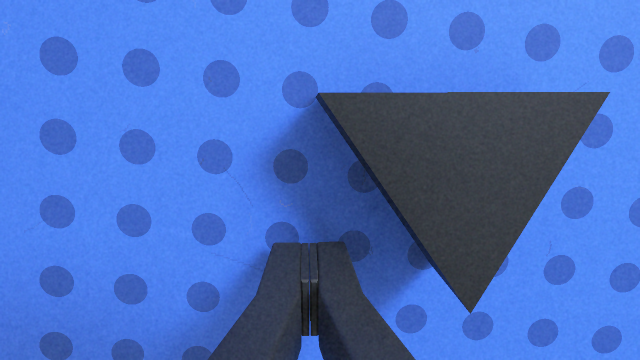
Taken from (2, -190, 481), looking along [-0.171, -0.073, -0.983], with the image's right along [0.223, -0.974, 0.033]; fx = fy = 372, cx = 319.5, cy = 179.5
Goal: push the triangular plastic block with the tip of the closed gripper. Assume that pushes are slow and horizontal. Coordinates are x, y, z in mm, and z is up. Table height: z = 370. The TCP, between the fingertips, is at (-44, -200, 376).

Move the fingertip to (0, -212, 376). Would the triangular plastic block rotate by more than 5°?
Yes.

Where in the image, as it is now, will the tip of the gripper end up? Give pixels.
(383, 136)

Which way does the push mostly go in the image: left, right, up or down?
up

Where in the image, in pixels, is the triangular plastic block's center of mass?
(443, 162)

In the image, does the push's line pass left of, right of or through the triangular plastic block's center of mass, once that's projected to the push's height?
Left of it
